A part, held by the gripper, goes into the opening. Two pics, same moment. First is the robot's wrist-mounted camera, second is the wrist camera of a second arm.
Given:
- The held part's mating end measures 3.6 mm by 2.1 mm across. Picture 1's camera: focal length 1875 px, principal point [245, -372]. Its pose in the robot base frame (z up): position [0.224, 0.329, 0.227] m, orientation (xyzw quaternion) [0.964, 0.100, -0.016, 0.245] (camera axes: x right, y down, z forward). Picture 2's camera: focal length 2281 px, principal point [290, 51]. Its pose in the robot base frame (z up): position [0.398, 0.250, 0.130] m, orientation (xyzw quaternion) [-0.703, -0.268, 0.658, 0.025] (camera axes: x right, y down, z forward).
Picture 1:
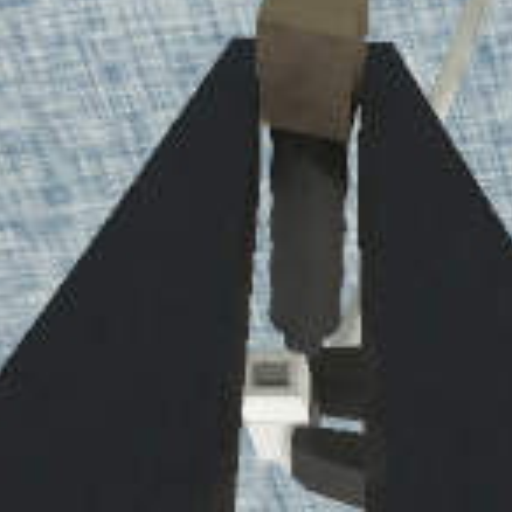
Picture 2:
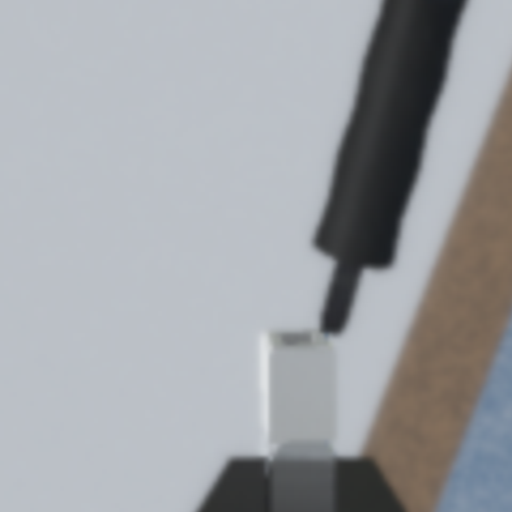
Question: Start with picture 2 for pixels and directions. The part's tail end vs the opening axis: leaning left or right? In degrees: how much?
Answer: right, 15.6°
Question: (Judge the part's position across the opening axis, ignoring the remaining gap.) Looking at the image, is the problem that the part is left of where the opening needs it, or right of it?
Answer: It's right of it.
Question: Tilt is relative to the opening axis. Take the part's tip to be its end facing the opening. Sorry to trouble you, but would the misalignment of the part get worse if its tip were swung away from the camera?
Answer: Yes
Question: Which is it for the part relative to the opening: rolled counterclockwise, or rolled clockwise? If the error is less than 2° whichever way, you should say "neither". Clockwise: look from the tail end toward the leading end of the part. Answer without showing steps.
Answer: clockwise
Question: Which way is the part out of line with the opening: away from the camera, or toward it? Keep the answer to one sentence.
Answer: It is out of line toward the camera.
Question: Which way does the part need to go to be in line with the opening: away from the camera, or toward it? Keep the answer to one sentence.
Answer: It needs to go away from the camera.
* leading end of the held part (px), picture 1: [304, 348]
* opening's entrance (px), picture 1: [270, 374]
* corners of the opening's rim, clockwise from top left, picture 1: [251, 361], [290, 361], [289, 387], [250, 386]
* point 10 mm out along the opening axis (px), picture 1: [260, 342]
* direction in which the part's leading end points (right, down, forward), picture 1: [0.00, 0.80, 0.60]
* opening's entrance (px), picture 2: [297, 338]
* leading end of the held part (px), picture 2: [331, 330]
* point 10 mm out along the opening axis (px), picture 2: [296, 206]
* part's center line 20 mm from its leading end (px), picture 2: [403, 72]
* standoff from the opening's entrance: 0.13 cm
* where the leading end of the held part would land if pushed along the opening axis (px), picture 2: [331, 348]
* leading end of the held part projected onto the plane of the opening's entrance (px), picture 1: [305, 352]
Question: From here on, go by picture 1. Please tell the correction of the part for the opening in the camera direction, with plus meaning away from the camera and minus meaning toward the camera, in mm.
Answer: -1.0 mm
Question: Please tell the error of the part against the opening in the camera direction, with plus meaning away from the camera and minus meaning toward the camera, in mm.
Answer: +1.0 mm
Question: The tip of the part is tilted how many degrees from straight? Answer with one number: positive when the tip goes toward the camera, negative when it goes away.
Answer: +12.9°
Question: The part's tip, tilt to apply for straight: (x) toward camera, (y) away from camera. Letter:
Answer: y
